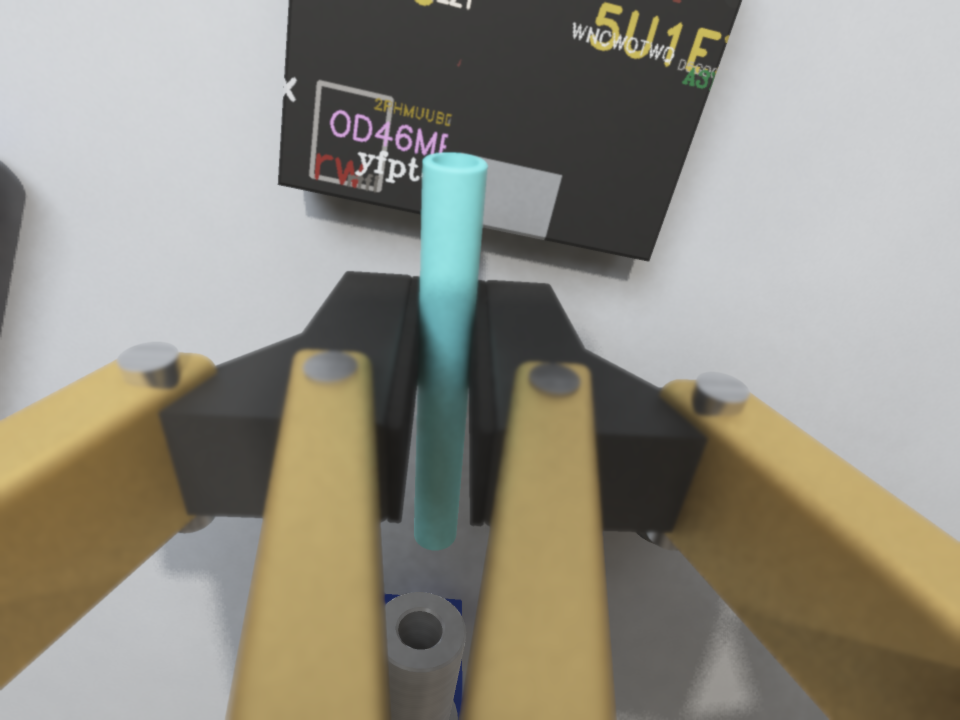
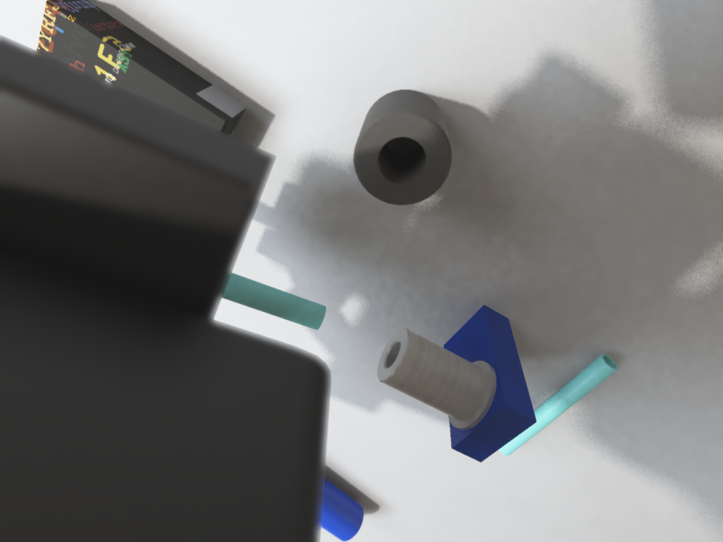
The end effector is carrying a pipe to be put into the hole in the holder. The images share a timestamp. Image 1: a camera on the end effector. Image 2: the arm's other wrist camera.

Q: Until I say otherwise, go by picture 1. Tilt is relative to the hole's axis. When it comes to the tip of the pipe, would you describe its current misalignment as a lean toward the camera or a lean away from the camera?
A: Away

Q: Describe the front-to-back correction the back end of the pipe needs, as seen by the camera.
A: Leaning away from the camera

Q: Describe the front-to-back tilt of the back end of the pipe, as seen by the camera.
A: Leaning toward the camera

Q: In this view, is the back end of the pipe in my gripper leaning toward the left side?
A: Yes

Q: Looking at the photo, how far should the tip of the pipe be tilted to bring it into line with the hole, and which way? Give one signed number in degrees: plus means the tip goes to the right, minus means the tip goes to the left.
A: -3.8°
